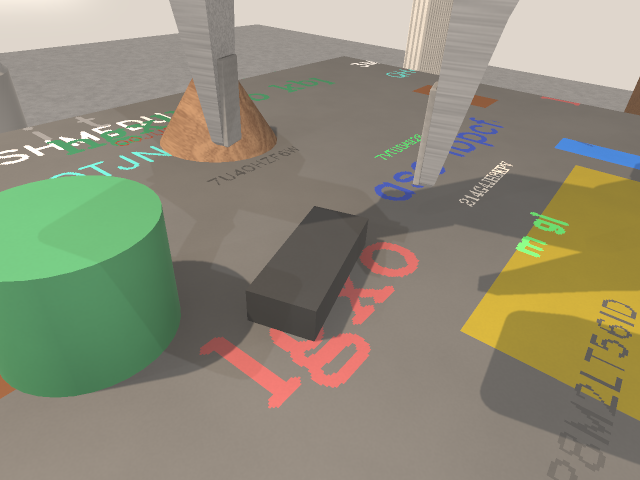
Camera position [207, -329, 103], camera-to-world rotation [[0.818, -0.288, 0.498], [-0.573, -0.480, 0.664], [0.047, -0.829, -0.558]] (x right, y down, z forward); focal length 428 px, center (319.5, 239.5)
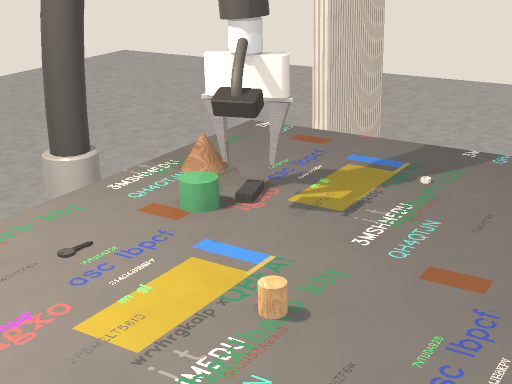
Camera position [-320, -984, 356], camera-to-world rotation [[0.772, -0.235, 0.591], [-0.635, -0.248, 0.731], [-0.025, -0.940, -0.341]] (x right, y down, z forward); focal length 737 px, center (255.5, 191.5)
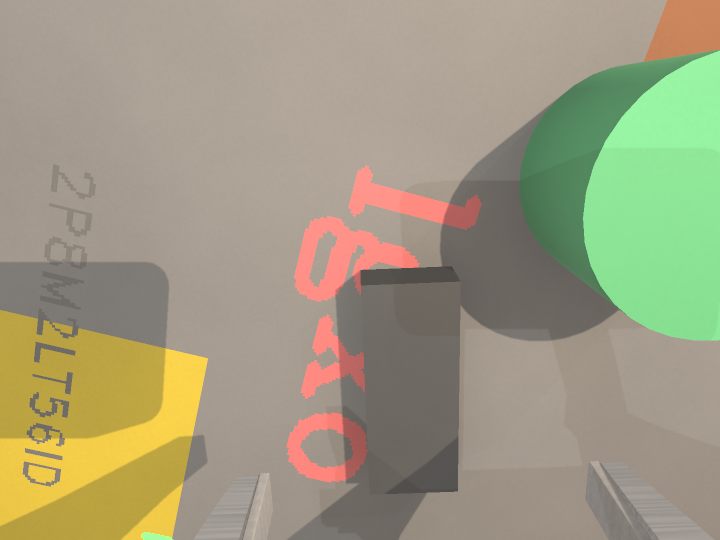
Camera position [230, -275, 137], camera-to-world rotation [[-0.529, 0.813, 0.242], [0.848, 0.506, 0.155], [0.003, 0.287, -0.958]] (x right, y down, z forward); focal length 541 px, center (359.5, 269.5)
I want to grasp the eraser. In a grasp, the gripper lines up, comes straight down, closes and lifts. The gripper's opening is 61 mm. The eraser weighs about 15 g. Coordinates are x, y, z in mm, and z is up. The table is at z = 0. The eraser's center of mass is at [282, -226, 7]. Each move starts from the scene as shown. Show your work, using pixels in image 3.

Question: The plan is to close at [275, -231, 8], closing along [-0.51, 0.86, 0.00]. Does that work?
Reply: Open fingertips: [292, 349] and [525, 355]
Their height above the table: 8 mm
Way in: clear.
The fingers overlap it by 6 mm from their tips.
Width at the pads: 24 mm
Once gripped, the pads press on it head-on.
Weight: about 15 g
Center of mass: [409, 382], 9 mm horizontally from the middle of where it's gripped
The pads can hold that.
Answer: Yes.

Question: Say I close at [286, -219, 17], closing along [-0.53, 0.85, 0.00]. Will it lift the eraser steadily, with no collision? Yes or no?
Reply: Open fingertips: [307, 425] and [547, 425]
Their height above the table: 17 mm
Way in: clear.
Between the pads: nothing. They close 3 mm short of it.
Answer: No

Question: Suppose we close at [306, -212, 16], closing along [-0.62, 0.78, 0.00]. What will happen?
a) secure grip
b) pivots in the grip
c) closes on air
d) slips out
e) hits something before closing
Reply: Open fingertips: [293, 502] and [521, 480]
Their height above the table: 16 mm
Way in: clear.
Between the pads: nothing. They close 2 mm short of it.
Answer: c

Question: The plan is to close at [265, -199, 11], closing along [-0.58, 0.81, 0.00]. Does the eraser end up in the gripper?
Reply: Open fingertips: [416, 393] and [651, 380]
Their height above the table: 11 mm
Way in: a finger hits the eraser at [415, 383].
Answer: No.
